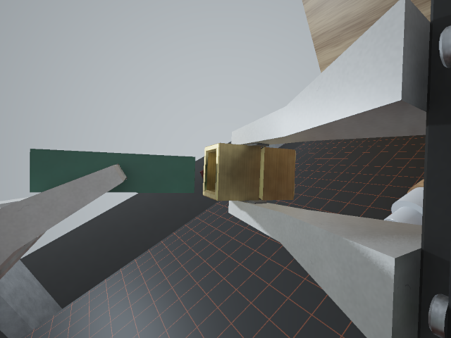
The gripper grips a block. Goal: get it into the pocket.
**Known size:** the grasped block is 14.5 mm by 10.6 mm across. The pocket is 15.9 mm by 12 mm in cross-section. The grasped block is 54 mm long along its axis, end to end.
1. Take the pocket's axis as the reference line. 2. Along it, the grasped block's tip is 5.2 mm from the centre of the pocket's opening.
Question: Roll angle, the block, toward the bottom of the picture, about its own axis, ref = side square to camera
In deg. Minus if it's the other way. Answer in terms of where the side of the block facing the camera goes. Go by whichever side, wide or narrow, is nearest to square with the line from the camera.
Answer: 3
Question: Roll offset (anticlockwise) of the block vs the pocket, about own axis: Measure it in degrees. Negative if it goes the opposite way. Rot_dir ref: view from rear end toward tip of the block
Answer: -2
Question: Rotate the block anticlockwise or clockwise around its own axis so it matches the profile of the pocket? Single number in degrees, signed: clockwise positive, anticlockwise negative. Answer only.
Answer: -2
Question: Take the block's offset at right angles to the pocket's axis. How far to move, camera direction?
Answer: 6.9 mm toward the camera.
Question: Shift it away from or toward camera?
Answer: Toward
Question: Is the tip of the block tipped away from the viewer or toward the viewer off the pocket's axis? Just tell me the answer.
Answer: toward
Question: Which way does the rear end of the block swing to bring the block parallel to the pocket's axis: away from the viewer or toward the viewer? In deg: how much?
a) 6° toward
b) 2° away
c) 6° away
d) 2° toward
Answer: a
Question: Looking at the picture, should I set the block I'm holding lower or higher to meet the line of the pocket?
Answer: higher
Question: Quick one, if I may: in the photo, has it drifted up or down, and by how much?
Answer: Down, 1.3 mm
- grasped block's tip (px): (192, 174)
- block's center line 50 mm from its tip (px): (52, 170)
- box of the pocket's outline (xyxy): [204, 150, 216, 192]
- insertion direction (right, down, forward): [0.92, 0.04, 0.38]
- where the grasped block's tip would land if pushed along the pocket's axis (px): (204, 174)
